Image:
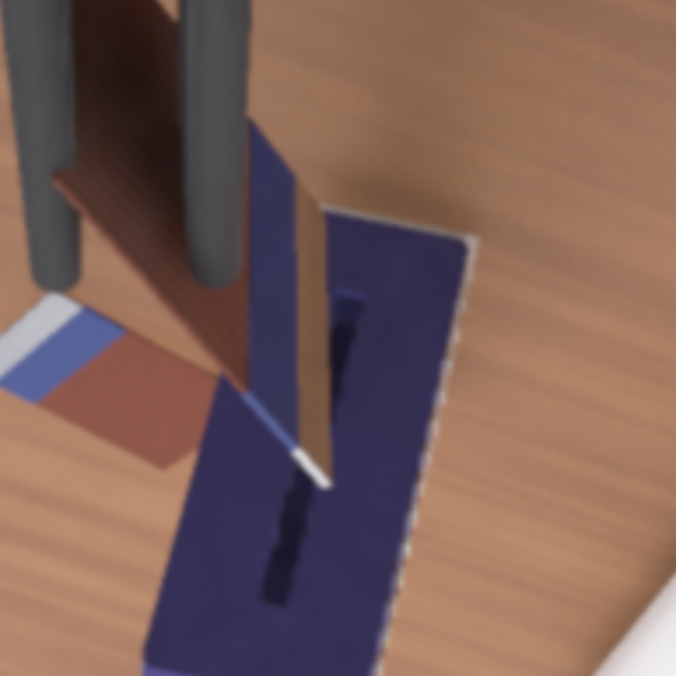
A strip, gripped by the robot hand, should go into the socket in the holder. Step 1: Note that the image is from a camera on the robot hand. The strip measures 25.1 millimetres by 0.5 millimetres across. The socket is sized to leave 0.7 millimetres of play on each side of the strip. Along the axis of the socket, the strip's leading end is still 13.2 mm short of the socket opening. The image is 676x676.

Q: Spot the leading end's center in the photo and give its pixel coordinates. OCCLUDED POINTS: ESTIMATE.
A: [324, 343]

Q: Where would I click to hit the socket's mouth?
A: [312, 442]

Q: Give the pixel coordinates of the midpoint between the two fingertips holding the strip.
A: [131, 145]

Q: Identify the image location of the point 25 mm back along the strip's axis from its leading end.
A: [112, 86]

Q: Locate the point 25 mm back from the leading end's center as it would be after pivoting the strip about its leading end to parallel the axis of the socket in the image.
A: [352, 98]

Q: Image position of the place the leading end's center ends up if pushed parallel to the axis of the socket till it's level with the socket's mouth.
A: [312, 441]

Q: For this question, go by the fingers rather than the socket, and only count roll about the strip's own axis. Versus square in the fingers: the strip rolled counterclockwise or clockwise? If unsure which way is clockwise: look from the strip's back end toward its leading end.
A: Clockwise

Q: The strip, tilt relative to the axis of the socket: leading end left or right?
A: Right

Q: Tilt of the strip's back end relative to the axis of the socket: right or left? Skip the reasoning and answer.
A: Left

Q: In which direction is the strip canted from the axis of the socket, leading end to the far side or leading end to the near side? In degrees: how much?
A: Near side, 8°

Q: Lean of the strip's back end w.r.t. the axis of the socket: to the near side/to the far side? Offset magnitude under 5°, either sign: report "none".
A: Far side

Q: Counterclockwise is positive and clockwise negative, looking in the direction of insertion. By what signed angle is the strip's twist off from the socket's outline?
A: +16°

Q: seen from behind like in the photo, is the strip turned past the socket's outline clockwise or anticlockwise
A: anticlockwise

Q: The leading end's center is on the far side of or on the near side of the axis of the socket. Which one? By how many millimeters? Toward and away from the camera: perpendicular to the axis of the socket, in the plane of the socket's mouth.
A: 0 mm

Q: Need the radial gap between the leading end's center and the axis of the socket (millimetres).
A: 0 mm
